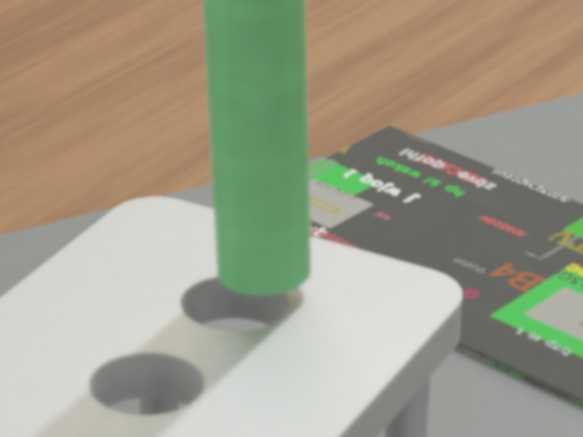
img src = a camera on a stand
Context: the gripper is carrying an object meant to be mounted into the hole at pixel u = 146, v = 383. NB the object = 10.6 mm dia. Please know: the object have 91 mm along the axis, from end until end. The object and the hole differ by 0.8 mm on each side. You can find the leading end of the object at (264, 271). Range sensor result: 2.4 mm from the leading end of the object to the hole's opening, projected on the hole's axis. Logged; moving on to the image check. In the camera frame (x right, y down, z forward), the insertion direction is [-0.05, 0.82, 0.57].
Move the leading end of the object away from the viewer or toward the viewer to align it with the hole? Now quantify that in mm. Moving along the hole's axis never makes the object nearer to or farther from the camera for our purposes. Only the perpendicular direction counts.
19.2 mm toward

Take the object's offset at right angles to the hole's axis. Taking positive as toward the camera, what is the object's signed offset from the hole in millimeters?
-19.2 mm

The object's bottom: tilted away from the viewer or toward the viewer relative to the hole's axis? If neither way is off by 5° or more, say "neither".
neither

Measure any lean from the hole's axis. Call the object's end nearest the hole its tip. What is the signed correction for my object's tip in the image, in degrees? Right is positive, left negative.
-2°

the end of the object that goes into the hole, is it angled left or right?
right
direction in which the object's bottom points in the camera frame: [-0.01, 0.82, 0.58]
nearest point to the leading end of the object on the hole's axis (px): (146, 364)
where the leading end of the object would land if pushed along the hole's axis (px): (264, 289)
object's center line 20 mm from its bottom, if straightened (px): (266, 107)
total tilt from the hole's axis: 2°
